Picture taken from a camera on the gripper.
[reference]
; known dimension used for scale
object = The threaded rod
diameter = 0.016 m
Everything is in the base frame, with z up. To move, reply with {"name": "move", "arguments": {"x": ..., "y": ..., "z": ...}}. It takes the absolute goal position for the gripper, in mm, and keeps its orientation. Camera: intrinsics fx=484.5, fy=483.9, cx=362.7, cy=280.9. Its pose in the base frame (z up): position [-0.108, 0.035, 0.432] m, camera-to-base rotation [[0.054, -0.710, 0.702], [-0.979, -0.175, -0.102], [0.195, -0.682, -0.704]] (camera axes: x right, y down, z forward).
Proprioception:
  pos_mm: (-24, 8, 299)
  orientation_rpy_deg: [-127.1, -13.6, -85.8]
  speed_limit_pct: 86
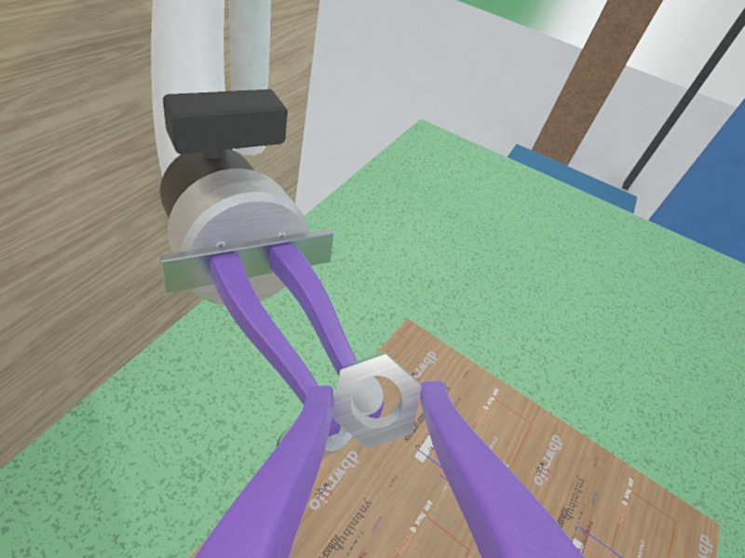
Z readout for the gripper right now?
299 mm
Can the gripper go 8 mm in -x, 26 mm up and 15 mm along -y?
{"name": "move", "arguments": {"x": -32, "y": -7, "z": 325}}
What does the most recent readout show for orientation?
[-127.1, -13.6, -85.8]
